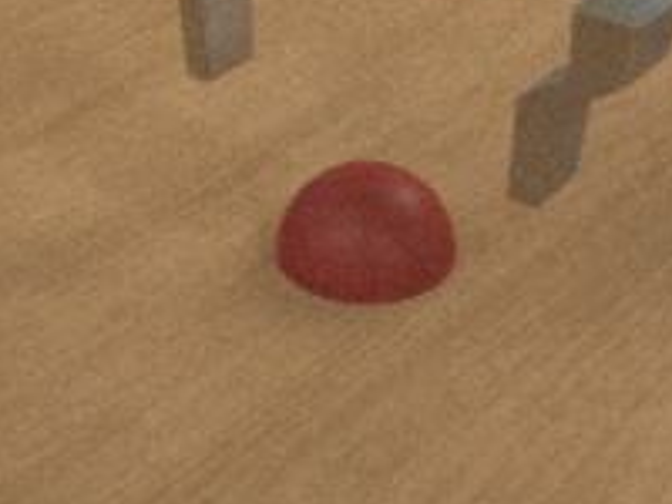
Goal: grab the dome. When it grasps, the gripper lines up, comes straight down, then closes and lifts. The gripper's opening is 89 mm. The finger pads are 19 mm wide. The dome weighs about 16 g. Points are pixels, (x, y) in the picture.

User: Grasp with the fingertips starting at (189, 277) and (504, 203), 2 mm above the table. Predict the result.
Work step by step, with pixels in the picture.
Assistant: Way in: clear.
The fingers overlap it by 21 mm from their tips.
Width at the pads: 46 mm
Once gripped, the pads press on it about 5° from head-on.
Weight: about 16 g
Center of mass: (366, 222), 3 mm horizontally from the middle of where it's gripped
The pads can hold that.
Answer: It's held firmly, and lifts cleanly.
